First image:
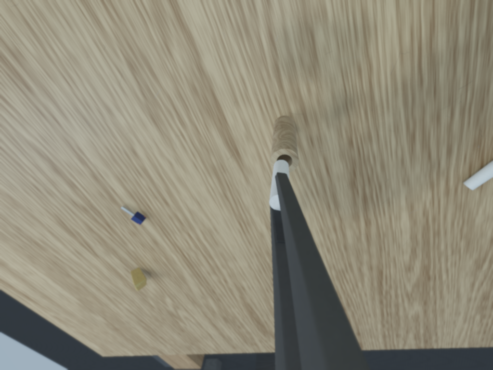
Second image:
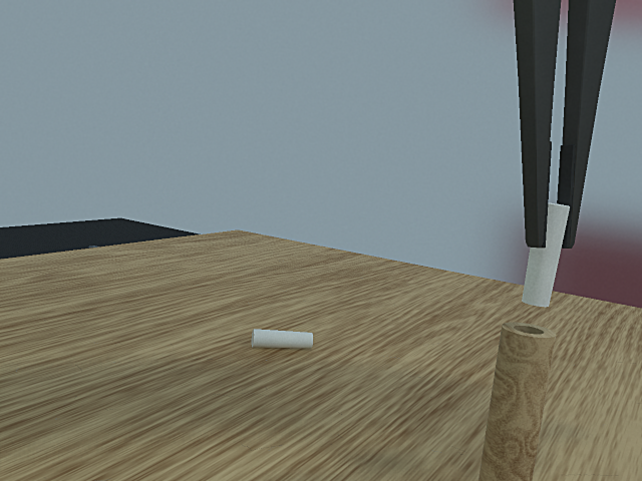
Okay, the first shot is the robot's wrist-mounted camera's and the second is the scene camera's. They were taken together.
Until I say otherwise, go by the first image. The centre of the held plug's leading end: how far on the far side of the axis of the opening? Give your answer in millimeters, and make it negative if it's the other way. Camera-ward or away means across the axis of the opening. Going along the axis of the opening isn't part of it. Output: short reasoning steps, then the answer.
The first image: tip at (281, 166), opening at (284, 161)
The second image: tip at (535, 303), opening at (528, 329)
Let g be the gap along the axis, d the offset away from the first image's camera, and s the offset to the right in the first image
s ≈ -2.3 mm
In the first image it looks 3.2 mm out along the axis: 0.48 g + 0.88 d + 0.01 s = 3.2
In the second image it looks 10.5 mm out along the axis: 0.97 g + 0.21 d + 0.11 s = 10.5
Solving: g = 11.7 mm, d = -2.7 mm
So: -2.7
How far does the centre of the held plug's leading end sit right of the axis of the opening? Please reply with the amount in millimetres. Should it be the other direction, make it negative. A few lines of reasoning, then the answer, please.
Tip at (281, 166), opening at (284, 161)
Gap along the axis ≈ 11.6 mm
Pushed straight in, it lands at (281, 158)
Its miss has a component of 3.2 px left
Scale that way ≈ 1.37 px/mm
Offset = 3.2 / 1.37 = 2.3 mm
So: -2.3
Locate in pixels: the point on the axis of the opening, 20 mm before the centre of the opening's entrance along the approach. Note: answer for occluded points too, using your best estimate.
(284, 175)
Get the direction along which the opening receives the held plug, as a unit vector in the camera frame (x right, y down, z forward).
[0.12, -0.56, 0.82]
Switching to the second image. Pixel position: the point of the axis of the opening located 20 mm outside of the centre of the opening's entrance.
(536, 280)
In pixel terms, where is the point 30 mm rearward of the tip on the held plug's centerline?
(549, 227)
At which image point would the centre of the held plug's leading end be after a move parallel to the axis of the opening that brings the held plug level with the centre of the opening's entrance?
(530, 332)
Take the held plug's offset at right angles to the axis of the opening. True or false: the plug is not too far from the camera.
True
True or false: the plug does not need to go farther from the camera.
False
